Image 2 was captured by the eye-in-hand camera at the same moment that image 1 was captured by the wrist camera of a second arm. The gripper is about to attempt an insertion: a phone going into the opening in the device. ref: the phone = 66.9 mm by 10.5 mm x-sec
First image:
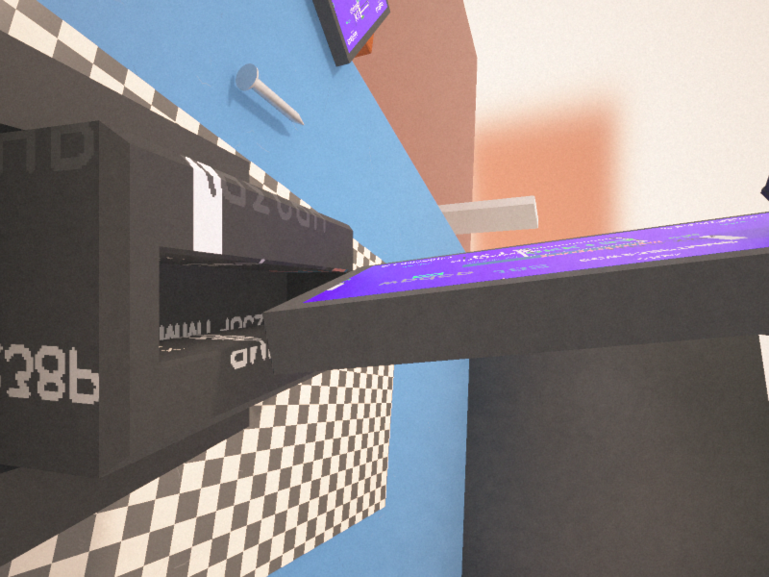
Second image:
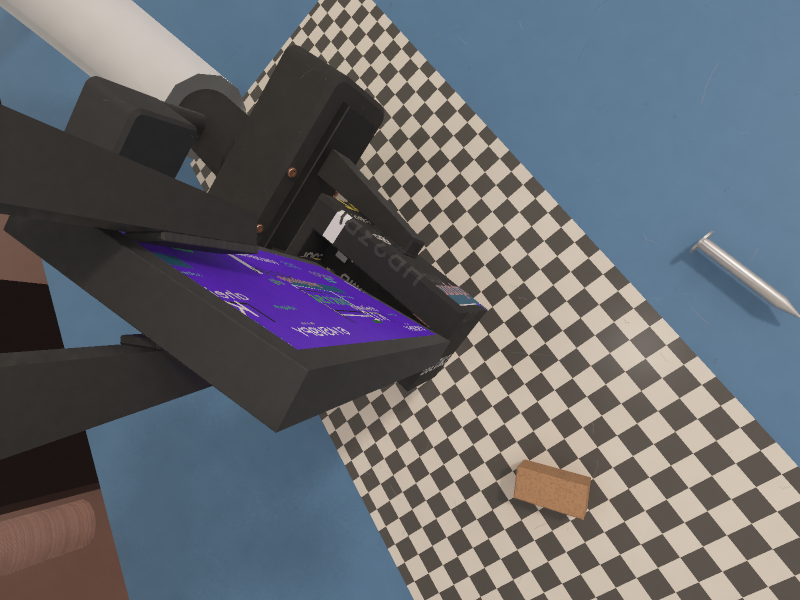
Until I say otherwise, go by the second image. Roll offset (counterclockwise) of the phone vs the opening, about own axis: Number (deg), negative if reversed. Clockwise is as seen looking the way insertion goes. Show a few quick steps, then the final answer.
Across its tip, its midline runs from [367, 322] to [379, 299]
Matched to the opening, that would run from [366, 321] to [381, 301]
So it's rolled about 10° counterclockwise
Final answer: 10
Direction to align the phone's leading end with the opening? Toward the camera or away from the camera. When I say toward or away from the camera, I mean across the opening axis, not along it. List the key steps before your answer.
The second image: tip at [373, 311], opening at [359, 290]
The first image: tip at [330, 303], opening at [290, 300]
Let g be the gap along the axis, d the offset away from the second image's camera, and s the offset downward in the second image
s ≈ 8.7 mm
In the second image it looks -6.1 mm out along the axis: 0.48 g + 0.88 d - 0.04 s = -6.1
In the first image it looks 9.5 mm out along the axis: 0.89 g - 0.35 d + 0.3 s = 9.5
Solving: g = 4.3 mm, d = -8.9 mm
Final answer: Away
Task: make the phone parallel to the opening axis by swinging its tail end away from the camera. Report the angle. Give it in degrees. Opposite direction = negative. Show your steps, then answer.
If it were straight, the phone would be seen about 27° from end-on
It's seen about 20° from end-on
Its tail end leans 27 - 20 = 7° toward the camera, so its tip points away from the camera
Final answer: 7
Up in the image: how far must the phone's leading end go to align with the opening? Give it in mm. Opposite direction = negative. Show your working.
Tip at [373, 311], opening at [359, 290]
Gap along the axis ≈ 4.3 mm
Pushed straight in, it lands at [378, 310]
Its miss has a component of 20.6 px down in the image
Scale that way ≈ 2.36 px/mm
Offset = 20.6 / 2.36 = 8.7 mm
Final answer: 8.7
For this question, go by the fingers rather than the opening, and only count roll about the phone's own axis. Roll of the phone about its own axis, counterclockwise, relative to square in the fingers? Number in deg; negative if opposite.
-26
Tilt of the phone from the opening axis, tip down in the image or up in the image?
Down
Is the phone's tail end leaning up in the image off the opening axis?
Yes
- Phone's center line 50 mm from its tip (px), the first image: [551, 277]
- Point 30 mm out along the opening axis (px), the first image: [429, 301]
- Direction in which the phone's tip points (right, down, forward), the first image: [-0.97, 0.12, 0.21]
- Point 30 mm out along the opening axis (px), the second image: [320, 289]
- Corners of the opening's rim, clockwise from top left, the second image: [312, 228], [431, 330], [410, 358], [296, 255]
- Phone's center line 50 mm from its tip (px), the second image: [317, 306]
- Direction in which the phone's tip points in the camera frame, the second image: [0.28, 0.05, 0.96]
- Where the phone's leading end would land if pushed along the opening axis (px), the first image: [314, 303]
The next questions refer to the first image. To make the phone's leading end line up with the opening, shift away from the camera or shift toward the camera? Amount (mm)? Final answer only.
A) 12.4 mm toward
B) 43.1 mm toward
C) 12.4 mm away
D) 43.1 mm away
A
